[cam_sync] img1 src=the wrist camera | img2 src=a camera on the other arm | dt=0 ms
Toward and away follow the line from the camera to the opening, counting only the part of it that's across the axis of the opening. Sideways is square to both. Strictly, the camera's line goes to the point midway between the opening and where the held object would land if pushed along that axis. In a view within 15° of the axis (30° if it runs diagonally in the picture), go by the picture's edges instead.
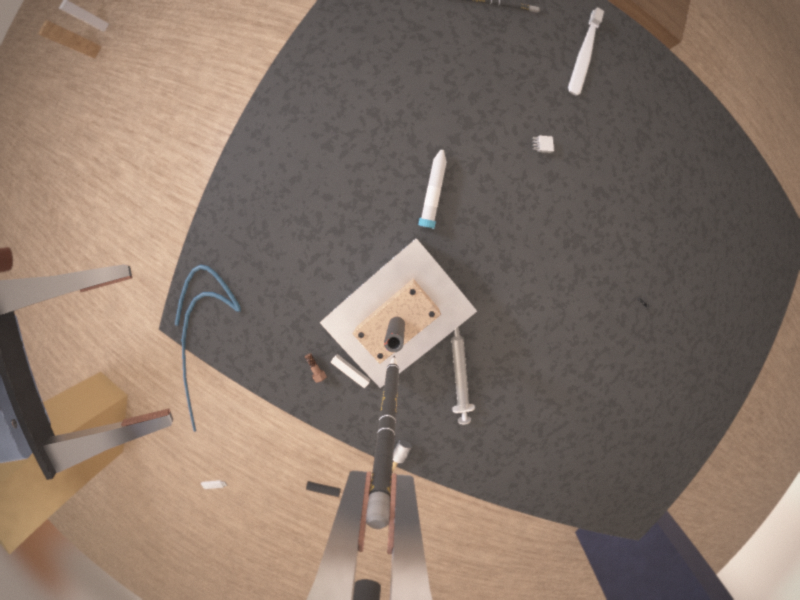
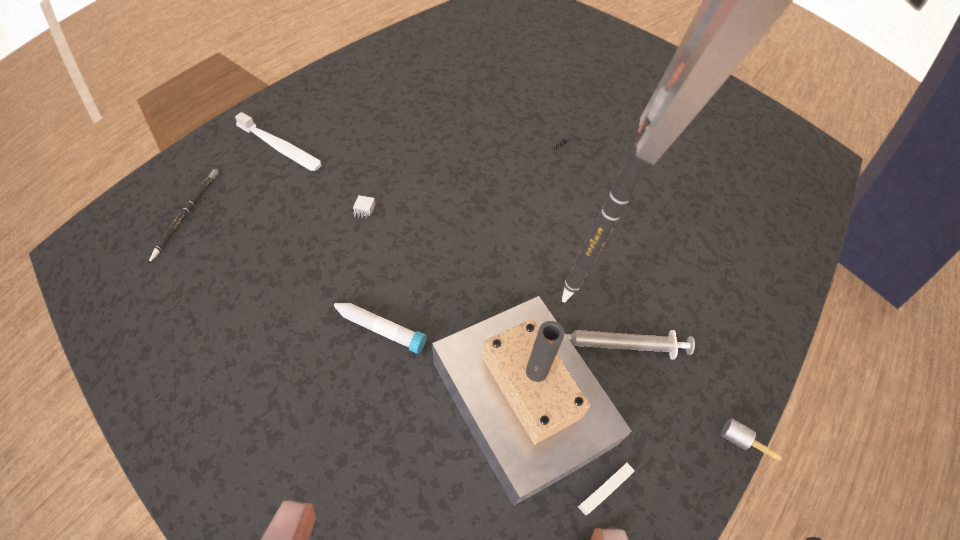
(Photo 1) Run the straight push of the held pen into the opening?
No. Swing the held pen's back end 5° towards the camera, pivoting on its leading end. Shift the held pen 1.6 mm left. Then slide it straight in.
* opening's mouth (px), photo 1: (393, 343)
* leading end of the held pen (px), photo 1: (394, 356)
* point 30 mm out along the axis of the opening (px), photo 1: (391, 359)
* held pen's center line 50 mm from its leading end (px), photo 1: (389, 401)
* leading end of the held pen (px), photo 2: (561, 304)
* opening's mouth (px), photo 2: (551, 332)
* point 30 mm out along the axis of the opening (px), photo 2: (563, 300)
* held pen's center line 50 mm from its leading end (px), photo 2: (597, 239)
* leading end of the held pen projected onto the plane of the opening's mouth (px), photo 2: (552, 329)
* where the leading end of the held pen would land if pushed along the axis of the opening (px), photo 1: (396, 343)

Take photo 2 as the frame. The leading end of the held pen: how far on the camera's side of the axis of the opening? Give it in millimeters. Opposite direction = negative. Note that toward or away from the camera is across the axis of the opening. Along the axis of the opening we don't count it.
-1.6
